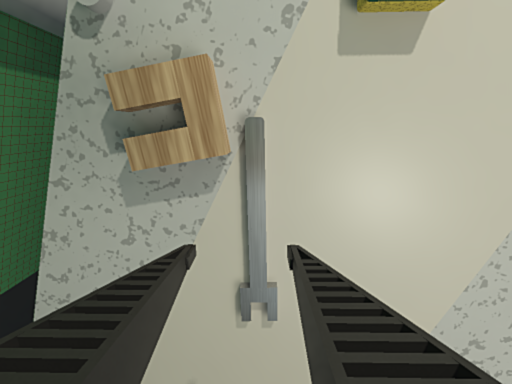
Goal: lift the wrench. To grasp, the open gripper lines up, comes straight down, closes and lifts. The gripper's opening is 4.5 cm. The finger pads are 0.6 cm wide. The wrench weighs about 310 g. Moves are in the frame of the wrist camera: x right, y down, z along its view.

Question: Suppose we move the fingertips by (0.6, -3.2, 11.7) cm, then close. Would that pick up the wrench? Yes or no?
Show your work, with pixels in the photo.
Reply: Open fingertips: (230, 188) and (278, 188)
Their height above the table: 0.3 cm
Way in: clear.
The fingers overlap it by 0.7 cm from their tips.
Width at the pads: 1.6 cm
Once gripped, the pads press on it head-on.
Weight: about 310 g
Center of mass: (257, 236), 4.7 cm horizontally from the middle of where it's gripped
The pads can hold that.
Answer: Yes

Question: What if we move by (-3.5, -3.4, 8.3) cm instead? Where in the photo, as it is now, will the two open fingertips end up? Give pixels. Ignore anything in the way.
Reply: (175, 185) and (231, 185)

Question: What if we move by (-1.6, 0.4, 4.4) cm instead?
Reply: (186, 241) and (254, 242)
